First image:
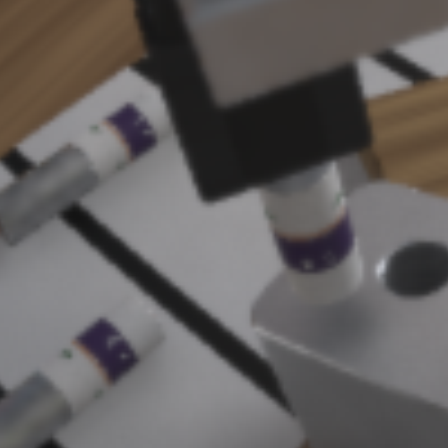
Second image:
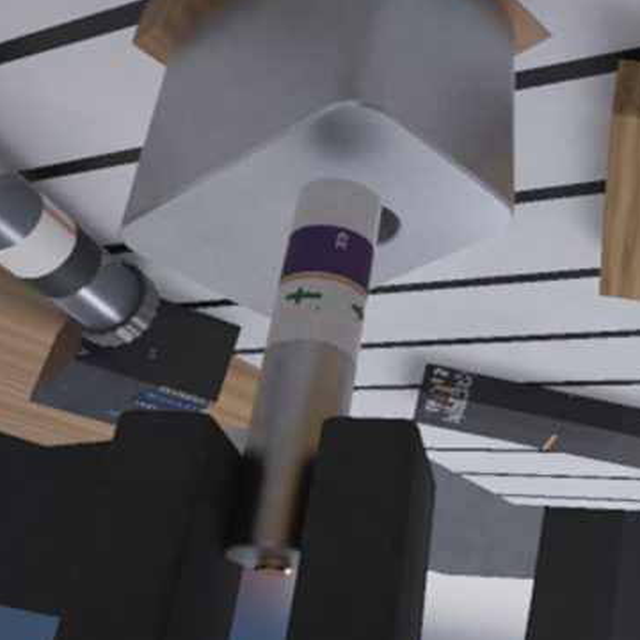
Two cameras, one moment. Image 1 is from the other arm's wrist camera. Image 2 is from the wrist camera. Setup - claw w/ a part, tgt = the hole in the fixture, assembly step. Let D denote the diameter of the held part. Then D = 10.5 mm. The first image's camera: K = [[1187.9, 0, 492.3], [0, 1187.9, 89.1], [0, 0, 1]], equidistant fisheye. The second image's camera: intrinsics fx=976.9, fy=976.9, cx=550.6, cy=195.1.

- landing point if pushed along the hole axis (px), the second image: [344, 168]
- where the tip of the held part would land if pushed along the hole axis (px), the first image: [335, 301]
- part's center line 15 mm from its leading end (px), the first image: [304, 203]
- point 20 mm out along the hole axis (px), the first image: [388, 165]
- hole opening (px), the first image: [418, 267]
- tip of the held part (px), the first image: [327, 278]
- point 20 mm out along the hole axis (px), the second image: [345, 353]
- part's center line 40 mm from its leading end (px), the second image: [281, 519]
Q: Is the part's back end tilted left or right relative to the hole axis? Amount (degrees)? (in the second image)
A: left, 2°
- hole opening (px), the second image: [359, 225]
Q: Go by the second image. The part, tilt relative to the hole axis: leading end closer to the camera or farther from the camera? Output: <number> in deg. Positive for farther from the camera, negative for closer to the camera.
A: -3
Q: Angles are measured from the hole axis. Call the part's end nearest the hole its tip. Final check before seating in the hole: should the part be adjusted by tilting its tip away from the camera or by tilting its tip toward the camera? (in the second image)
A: It should be adjusted by tilting its tip 3° away from the camera.
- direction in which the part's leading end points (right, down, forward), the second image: [0.03, -0.83, 0.56]
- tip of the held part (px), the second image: [340, 199]
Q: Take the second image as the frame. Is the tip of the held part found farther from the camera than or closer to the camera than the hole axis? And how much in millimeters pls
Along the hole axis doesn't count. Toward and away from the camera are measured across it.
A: closer, 12.5 mm
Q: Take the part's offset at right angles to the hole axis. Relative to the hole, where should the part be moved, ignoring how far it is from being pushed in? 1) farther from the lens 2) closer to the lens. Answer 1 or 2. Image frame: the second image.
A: 1
